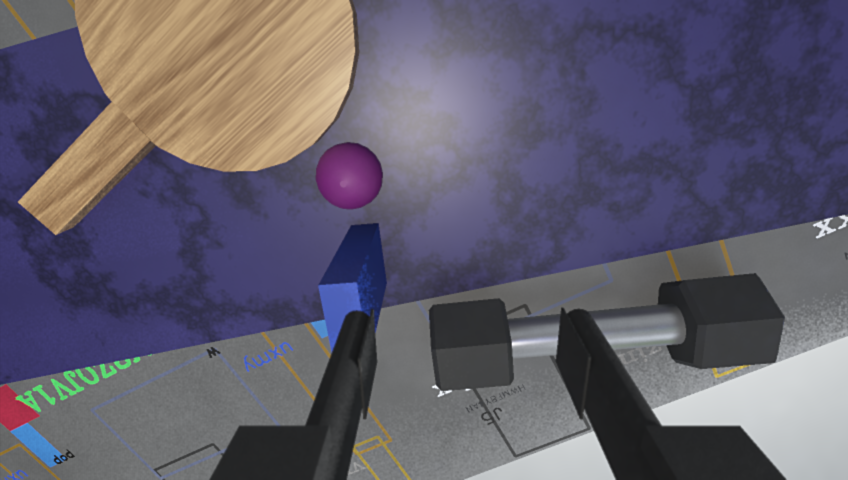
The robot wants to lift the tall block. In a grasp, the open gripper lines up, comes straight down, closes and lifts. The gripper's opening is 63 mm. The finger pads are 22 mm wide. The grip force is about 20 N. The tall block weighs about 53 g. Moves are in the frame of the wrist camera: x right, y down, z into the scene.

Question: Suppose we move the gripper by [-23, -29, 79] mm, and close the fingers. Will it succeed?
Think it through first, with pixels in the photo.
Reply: Open fingertips: [348, 248] and [468, 247]
Their height above the table: 41 mm
Way in: a finger hits the tall block at [332, 283].
Answer: No.
